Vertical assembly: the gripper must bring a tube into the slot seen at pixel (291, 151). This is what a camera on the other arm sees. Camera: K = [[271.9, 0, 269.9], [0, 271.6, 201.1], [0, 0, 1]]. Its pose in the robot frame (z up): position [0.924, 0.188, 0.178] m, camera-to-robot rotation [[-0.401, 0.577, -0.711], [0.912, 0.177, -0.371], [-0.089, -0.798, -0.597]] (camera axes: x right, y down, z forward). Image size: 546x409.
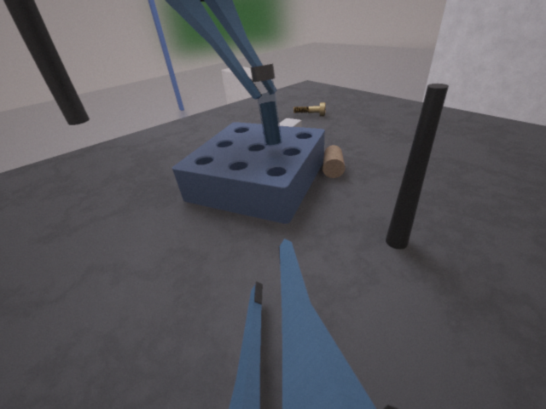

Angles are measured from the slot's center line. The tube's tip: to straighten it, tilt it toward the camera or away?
Away, by 10.1°.
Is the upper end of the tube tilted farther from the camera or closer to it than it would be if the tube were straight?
farther
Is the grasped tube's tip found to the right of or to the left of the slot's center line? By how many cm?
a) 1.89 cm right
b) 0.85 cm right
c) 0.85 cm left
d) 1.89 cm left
d
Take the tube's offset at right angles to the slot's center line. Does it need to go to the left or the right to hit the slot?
right
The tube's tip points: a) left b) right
b
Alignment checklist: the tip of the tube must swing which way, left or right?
left
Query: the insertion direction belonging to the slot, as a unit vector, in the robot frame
[0.00, 0.00, -1.00]
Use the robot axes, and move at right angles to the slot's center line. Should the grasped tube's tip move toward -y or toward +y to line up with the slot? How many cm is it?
+y, 1.82 cm
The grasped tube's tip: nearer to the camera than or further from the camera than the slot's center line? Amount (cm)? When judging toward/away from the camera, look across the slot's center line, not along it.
Unclear from this view: probably between 0.50 cm nearer and 0.50 cm further. A closer look or another angle would help.
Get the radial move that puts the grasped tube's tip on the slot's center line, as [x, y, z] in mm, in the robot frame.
[-5.6, 18.2, 0.0]
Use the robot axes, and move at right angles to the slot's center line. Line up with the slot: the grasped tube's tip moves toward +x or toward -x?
-x
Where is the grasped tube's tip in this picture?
(273, 143)
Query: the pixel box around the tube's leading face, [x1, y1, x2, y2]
[266, 141, 281, 146]
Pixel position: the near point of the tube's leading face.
(273, 145)
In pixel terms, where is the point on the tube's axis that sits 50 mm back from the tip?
(266, 94)
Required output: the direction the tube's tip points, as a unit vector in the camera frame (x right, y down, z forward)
[0.16, 0.88, 0.44]
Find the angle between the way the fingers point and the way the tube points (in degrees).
32.9°
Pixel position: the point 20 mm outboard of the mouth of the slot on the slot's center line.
(290, 133)
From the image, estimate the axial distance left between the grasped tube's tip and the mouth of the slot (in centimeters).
0.91 cm
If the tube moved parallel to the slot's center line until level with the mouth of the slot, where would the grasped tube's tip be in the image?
(274, 151)
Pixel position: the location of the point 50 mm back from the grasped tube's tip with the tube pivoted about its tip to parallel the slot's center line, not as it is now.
(269, 96)
